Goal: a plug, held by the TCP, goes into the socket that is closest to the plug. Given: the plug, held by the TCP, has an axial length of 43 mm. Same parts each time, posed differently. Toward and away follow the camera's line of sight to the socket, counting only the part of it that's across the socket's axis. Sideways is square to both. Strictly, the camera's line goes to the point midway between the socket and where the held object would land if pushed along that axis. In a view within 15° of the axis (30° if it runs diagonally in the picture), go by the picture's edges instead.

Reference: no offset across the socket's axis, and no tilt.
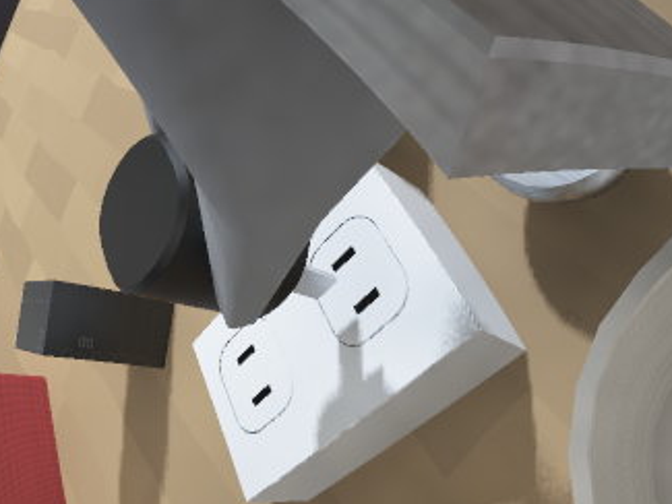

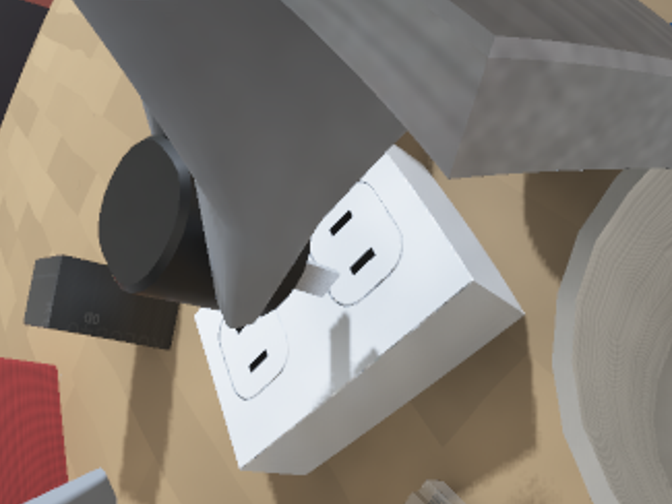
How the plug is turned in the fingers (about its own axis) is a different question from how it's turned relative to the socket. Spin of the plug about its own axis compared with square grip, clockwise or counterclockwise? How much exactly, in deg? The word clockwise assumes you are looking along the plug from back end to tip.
9 degrees counterclockwise
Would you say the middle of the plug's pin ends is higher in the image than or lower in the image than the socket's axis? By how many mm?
8 mm lower
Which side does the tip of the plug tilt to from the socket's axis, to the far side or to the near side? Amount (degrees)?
3 degrees to the far side
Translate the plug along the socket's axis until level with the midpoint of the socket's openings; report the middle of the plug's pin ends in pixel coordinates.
(350, 279)
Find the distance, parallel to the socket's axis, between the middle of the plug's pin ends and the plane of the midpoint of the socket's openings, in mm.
11 mm

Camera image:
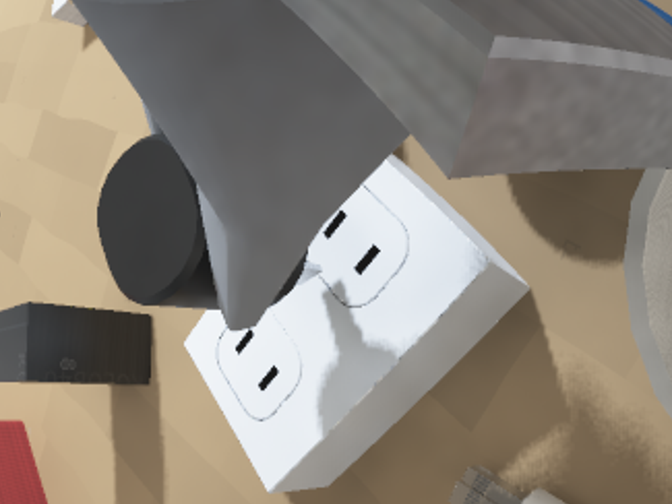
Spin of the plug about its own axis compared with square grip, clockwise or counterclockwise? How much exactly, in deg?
10 degrees clockwise
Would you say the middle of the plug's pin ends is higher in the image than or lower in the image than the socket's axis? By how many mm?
6 mm lower
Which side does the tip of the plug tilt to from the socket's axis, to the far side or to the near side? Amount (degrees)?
6 degrees to the far side
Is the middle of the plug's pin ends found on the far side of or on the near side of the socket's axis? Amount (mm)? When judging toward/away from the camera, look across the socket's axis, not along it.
4 mm to the far side
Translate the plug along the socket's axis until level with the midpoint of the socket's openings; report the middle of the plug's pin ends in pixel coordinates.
(328, 259)
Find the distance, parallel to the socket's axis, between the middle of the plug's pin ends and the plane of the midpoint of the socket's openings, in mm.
10 mm

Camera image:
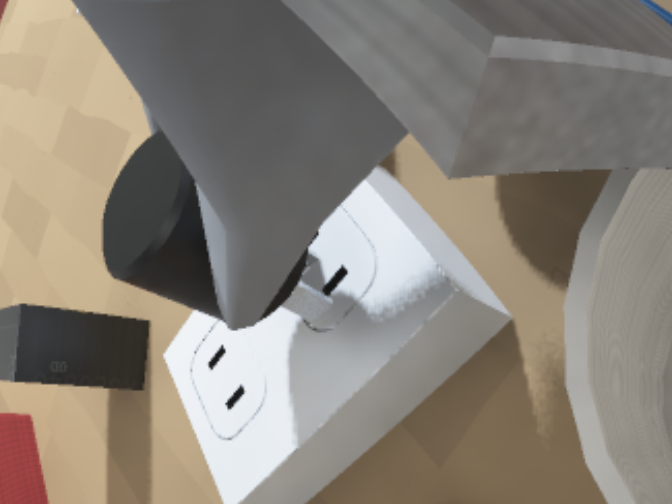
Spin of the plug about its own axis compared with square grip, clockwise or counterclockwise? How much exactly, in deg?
5 degrees clockwise
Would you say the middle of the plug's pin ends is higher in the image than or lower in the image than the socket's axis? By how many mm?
6 mm lower
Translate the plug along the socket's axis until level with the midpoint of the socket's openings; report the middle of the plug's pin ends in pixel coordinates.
(320, 288)
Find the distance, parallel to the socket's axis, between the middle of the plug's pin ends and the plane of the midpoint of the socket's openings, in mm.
1 mm

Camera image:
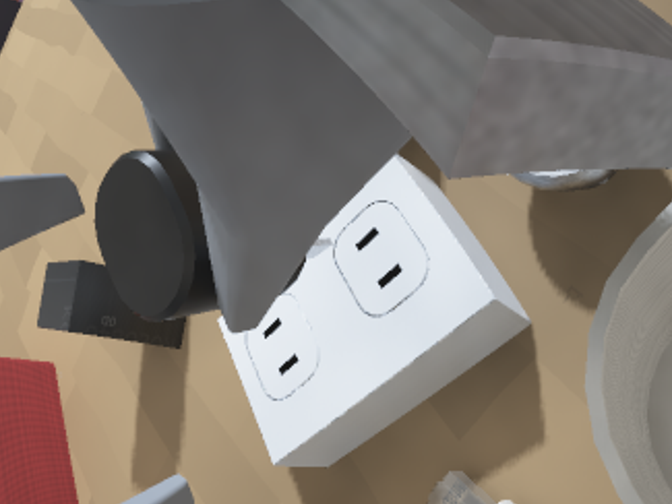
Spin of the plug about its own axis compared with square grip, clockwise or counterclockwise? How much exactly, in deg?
16 degrees clockwise
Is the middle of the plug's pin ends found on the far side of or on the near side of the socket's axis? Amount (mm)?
2 mm to the near side
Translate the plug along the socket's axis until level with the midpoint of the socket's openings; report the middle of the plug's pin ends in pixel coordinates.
(386, 258)
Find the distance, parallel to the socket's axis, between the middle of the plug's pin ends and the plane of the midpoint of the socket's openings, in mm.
29 mm

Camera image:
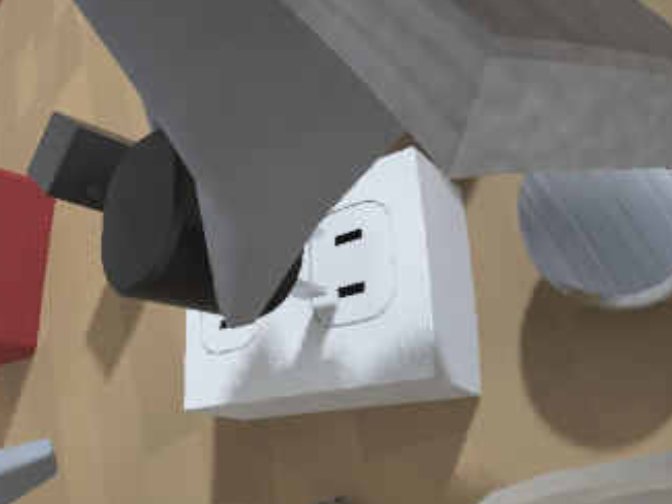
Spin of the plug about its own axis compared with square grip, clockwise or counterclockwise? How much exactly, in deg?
29 degrees clockwise
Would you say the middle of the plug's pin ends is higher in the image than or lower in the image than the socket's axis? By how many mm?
4 mm lower
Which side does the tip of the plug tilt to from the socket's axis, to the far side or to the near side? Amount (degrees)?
2 degrees to the near side
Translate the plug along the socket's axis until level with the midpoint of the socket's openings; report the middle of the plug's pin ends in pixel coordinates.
(344, 279)
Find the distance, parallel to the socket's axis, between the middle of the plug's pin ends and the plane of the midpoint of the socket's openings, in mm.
10 mm

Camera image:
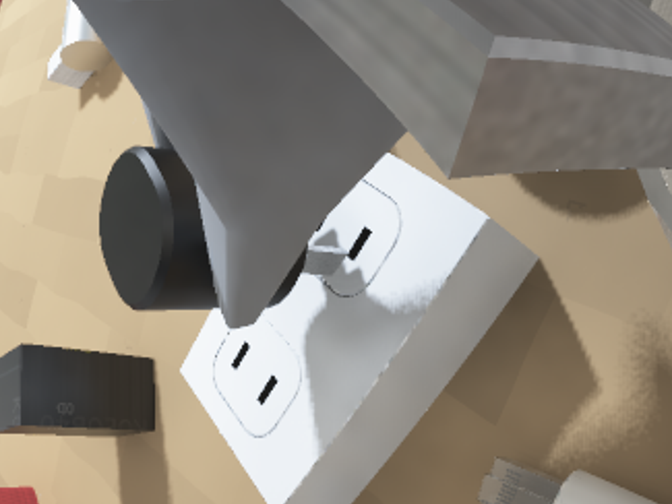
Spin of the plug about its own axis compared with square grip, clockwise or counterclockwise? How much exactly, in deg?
1 degree counterclockwise
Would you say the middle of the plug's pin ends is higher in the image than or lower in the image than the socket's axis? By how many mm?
3 mm lower
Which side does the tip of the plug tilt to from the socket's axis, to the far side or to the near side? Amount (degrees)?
2 degrees to the near side
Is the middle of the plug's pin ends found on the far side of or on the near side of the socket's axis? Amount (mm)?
1 mm to the far side
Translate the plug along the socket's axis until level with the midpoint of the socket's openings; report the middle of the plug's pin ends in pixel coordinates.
(332, 243)
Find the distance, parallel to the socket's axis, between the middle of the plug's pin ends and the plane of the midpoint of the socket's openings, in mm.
2 mm

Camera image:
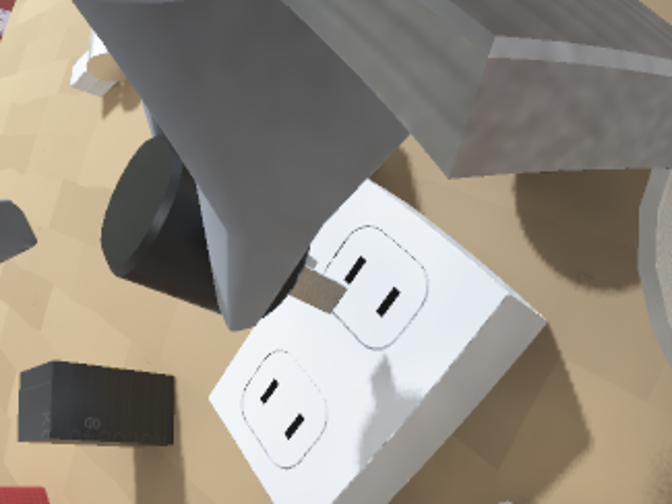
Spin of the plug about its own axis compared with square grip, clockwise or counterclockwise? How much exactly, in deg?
19 degrees counterclockwise
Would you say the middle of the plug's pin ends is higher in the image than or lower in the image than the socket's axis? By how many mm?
4 mm lower
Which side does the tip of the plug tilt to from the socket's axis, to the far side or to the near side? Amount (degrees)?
10 degrees to the near side
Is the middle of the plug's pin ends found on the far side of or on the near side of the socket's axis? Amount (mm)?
2 mm to the near side
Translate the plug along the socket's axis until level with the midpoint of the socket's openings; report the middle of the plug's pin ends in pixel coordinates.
(372, 304)
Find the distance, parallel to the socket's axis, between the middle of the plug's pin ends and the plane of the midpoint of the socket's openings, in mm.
17 mm
